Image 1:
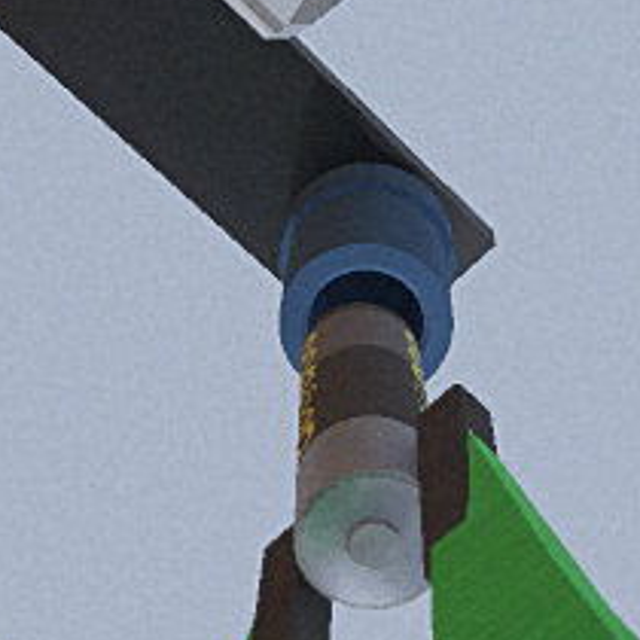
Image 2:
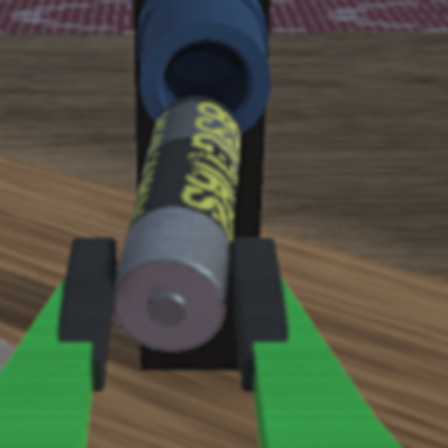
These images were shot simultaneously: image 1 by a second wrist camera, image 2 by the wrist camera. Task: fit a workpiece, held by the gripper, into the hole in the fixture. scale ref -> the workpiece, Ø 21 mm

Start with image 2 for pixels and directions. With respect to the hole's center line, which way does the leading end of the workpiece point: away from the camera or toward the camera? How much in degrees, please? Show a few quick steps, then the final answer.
Leading end at (197, 134)
50 mm back along its center line: (178, 246)
If it were straight, that would be at (202, 238)
The difference has a component of 7.7 px away from the camera
At about 4.37 px/mm, that's 7.7 / 4.37 = 1.8 mm
Its tail end leans asin(1.8 / 50) = 2° that way, so its leading end points toward the camera
Answer: Toward, 2°

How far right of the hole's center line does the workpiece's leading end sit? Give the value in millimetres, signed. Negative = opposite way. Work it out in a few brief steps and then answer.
Leading end at (197, 134), hole at (205, 84)
Gap along the axis ≈ 24.0 mm
Pushed straight in, it lands at (195, 97)
Its miss has a component of 10.8 px left
Scale that way ≈ 3.77 px/mm
Offset = 10.8 / 3.77 = 2.9 mm
Answer: -2.9

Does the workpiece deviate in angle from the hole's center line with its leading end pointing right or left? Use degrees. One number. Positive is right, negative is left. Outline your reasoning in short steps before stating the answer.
Leading end at (197, 134)
50 mm back along its center line: (178, 246)
If it were straight, that would be at (202, 238)
The difference has a component of 24.9 px left
At about 5.05 px/mm, that's 24.9 / 5.05 = 4.9 mm
Its tail end leans asin(4.9 / 50) = 6° that way, so its leading end points right
Answer: +6

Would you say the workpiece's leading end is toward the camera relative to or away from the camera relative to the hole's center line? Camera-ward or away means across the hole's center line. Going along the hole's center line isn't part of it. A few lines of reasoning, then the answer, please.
Image 2: leading end at (197, 134), hole at (205, 84)
Image 1: leading end at (360, 357), hole at (365, 326)
Let g be the gap along the axis, d the offset away from image 2's camera, and s the offset to the right in image 2
s ≈ -2.9 mm
In image 2 it looks 12.0 mm out along the axis: 0.36 g + 0.93 d + 0.01 s = 12.0
In image 1 it looks 5.8 mm out along the axis: 0.41 g - 0.58 d + 0.7 s = 5.8
Solving: g = 24.2 mm, d = 3.6 mm
Answer: Away

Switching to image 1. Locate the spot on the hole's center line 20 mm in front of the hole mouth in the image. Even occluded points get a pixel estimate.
(365, 370)

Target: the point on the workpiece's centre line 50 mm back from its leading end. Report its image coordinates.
(369, 476)

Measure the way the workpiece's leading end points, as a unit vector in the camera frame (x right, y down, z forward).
[-0.04, -0.35, 0.94]

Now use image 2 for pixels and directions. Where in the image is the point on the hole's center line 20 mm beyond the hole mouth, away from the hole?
(207, 113)

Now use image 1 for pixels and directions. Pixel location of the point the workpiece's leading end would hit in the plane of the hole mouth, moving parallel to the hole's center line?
(361, 304)

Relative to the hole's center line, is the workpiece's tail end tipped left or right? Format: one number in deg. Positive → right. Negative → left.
+2

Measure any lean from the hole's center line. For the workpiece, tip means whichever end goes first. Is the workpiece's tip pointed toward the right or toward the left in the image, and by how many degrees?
Toward the left, 2°
